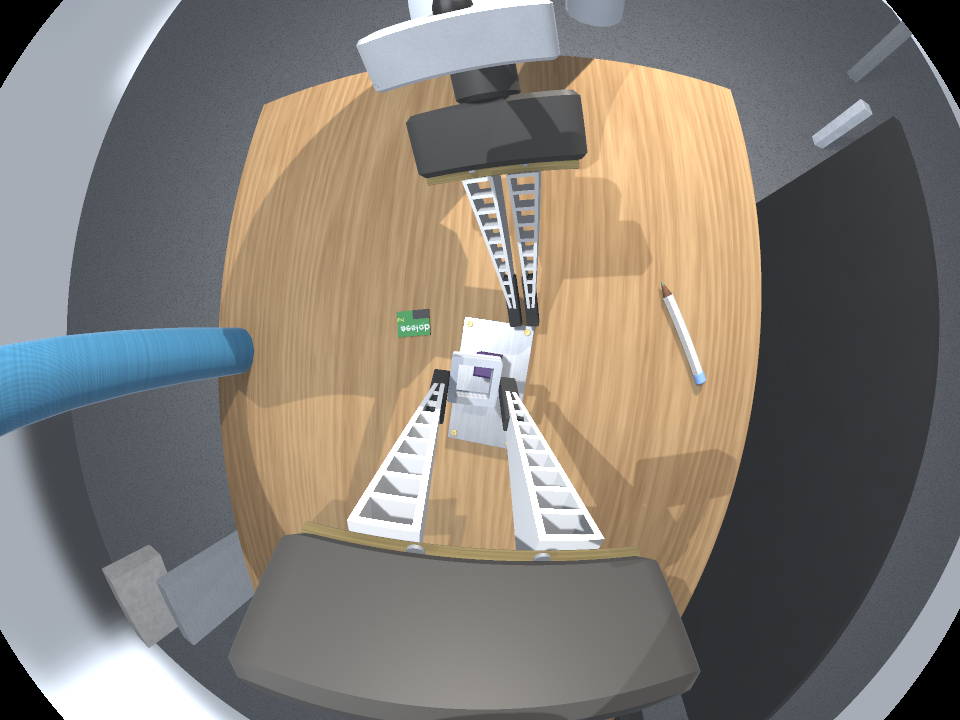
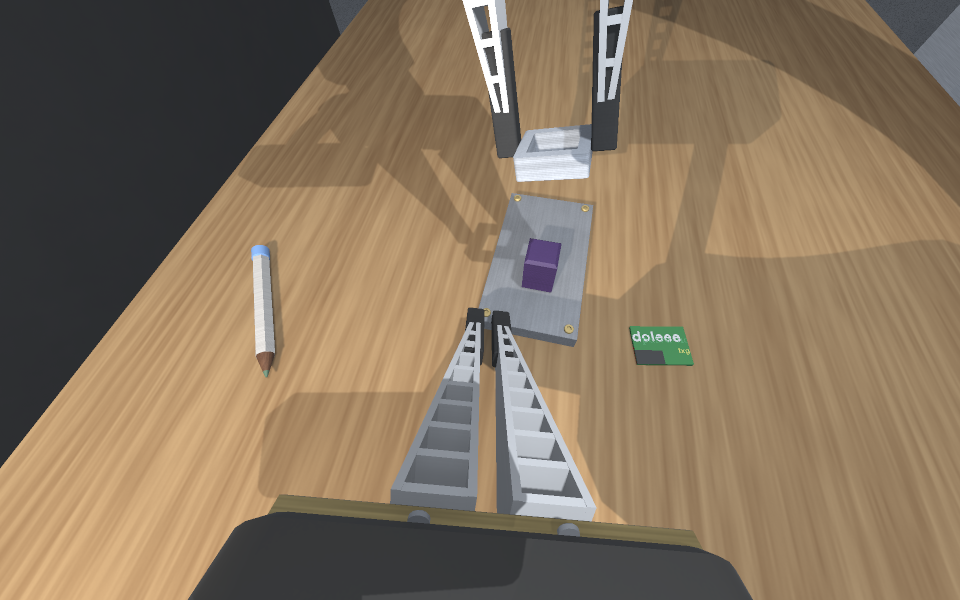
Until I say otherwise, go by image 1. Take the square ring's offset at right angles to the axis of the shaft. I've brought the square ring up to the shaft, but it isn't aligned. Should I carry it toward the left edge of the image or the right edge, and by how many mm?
The left edge, 1.1 mm
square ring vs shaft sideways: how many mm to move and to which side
1.1 mm, left
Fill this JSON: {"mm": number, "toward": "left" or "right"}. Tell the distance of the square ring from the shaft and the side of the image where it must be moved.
{"mm": 1.1, "toward": "left"}
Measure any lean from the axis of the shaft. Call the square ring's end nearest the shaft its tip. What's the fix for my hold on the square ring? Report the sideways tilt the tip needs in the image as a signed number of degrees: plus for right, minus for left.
10°
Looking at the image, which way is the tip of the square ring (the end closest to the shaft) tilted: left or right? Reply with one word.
left
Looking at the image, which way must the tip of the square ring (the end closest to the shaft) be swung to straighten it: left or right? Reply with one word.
right
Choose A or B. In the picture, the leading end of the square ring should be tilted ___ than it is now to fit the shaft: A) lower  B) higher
A
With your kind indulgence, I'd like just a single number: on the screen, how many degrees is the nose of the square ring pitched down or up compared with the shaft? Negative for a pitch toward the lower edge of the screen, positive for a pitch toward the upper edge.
+15°
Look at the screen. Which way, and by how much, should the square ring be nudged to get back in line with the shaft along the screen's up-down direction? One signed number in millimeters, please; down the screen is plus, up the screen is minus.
-1.3 mm
